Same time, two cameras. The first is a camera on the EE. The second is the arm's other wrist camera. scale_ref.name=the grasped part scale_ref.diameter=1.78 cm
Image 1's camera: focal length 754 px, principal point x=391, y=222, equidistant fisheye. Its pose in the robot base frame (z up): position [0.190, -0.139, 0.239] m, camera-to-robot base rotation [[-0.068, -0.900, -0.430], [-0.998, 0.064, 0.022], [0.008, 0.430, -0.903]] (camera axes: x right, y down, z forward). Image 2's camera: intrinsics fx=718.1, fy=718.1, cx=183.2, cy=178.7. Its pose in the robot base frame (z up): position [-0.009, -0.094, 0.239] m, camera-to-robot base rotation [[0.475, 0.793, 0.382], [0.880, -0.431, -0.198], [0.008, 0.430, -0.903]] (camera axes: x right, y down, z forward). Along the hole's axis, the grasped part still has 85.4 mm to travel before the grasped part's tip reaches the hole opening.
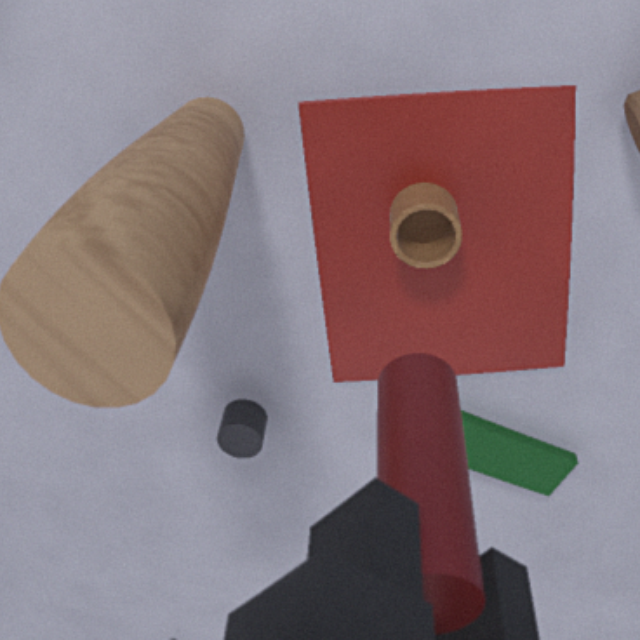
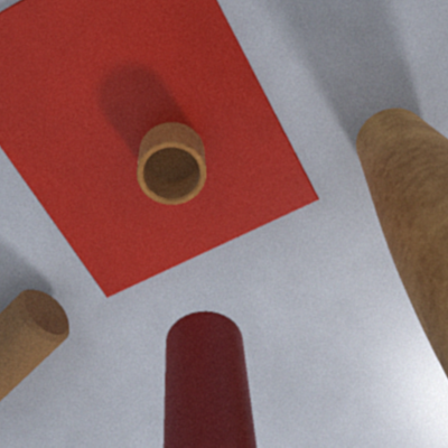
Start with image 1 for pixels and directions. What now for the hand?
Shift the grasped part 5.7 mm right and 6.6 mm to the far side. Then guide it straight in.
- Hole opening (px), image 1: x=426, y=237
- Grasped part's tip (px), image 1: x=417, y=385
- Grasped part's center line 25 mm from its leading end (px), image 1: x=421, y=462
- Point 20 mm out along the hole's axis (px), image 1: x=429, y=267
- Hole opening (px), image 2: x=171, y=174
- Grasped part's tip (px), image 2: x=204, y=342
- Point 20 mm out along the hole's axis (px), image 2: x=171, y=201
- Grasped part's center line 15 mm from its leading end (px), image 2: x=206, y=388
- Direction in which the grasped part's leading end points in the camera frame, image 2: [-0.01, -0.43, 0.90]
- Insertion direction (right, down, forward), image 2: [-0.01, -0.43, 0.90]
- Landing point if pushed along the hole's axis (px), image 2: x=195, y=181
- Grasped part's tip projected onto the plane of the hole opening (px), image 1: x=407, y=220
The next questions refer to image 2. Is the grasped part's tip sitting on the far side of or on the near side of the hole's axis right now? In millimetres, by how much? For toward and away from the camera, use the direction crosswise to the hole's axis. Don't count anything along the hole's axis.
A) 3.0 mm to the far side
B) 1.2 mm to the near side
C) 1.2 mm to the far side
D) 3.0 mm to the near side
A
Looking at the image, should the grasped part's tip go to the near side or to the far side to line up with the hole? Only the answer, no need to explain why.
Near side
